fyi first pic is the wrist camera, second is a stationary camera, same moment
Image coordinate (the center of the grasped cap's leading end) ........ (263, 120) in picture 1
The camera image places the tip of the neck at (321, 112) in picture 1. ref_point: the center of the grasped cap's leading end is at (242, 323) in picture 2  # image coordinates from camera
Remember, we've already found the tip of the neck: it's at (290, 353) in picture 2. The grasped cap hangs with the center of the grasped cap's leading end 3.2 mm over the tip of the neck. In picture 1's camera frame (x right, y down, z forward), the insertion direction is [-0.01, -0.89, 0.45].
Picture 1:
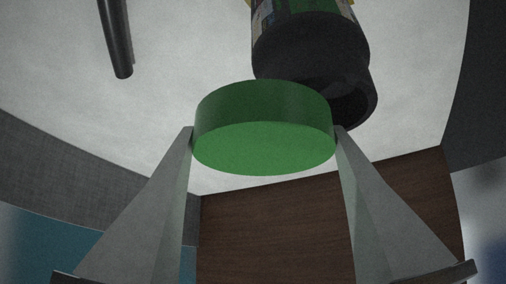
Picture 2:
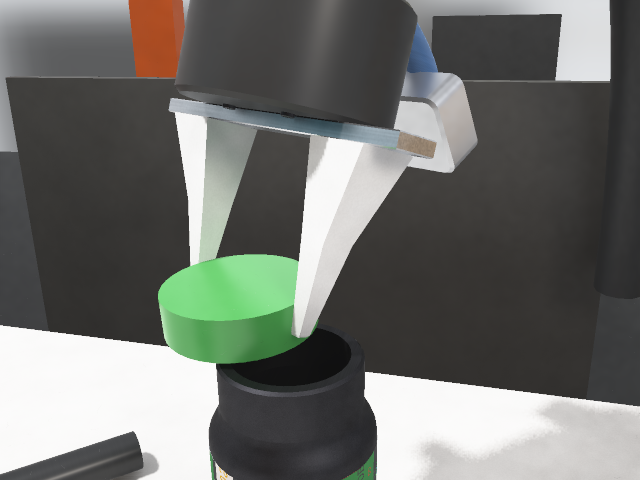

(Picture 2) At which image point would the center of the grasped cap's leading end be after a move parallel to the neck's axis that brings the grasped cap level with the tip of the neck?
(242, 330)
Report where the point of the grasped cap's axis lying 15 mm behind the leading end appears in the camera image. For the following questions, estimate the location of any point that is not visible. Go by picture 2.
(238, 288)
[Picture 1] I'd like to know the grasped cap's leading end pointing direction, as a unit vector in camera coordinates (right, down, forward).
[0.00, -0.91, 0.41]
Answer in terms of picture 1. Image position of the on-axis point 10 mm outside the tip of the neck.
(324, 131)
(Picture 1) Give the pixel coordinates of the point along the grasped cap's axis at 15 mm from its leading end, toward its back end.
(263, 151)
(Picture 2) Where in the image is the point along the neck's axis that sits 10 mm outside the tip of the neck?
(289, 328)
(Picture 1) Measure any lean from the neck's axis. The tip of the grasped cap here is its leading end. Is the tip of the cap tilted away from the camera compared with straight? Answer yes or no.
no
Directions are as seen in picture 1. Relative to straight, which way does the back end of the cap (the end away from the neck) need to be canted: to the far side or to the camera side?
Camera side
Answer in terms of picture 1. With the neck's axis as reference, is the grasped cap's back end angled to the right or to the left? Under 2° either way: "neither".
neither
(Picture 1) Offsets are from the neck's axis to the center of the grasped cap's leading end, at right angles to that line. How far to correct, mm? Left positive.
-27 mm
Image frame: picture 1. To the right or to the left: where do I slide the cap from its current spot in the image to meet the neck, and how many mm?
To the right, 27 mm
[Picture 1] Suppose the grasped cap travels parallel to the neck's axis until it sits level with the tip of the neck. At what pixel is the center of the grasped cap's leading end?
(262, 114)
